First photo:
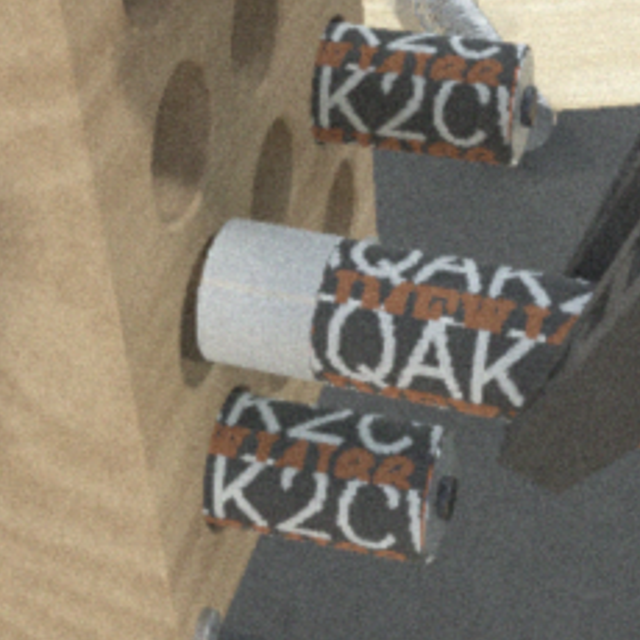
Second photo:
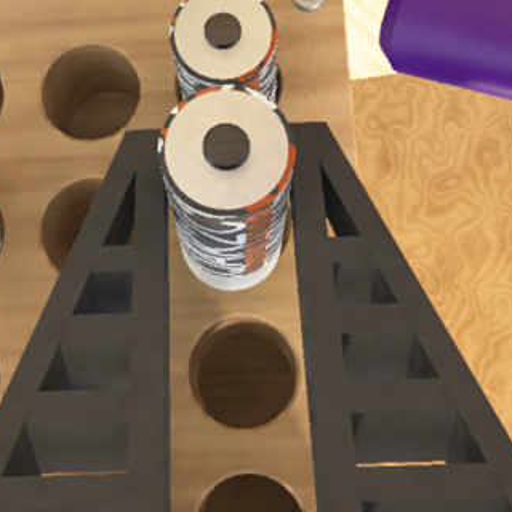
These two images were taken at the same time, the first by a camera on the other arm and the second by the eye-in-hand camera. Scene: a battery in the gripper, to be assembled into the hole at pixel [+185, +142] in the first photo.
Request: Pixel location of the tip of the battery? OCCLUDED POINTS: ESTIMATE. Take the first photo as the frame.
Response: (220, 288)
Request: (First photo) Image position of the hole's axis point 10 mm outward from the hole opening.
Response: (288, 156)
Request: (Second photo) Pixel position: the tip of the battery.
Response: (231, 240)
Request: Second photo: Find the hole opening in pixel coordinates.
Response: (242, 371)
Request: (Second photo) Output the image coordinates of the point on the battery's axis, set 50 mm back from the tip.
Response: (226, 148)
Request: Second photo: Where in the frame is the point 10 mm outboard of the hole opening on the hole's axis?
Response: (241, 367)
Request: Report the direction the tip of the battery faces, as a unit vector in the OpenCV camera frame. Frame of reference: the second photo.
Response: [0.06, 0.34, 0.94]
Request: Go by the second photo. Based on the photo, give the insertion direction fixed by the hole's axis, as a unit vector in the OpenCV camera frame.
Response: [0.08, 0.32, 0.95]
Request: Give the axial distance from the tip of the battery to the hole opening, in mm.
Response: 1.2 mm
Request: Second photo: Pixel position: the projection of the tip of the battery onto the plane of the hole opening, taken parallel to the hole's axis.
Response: (231, 242)
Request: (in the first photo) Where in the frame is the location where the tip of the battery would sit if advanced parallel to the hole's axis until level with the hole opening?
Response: (208, 286)
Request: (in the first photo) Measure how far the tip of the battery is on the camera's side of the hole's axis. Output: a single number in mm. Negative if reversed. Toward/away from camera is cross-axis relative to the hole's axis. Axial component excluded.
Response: -12.4
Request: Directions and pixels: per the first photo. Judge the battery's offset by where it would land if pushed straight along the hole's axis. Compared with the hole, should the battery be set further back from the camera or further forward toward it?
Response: Further forward
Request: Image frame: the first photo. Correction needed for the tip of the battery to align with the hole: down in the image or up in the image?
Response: up
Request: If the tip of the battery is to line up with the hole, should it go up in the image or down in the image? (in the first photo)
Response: up
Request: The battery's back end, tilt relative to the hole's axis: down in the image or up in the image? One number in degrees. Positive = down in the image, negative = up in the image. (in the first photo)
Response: 2
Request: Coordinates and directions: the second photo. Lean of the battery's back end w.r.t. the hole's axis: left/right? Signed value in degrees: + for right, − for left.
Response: 1
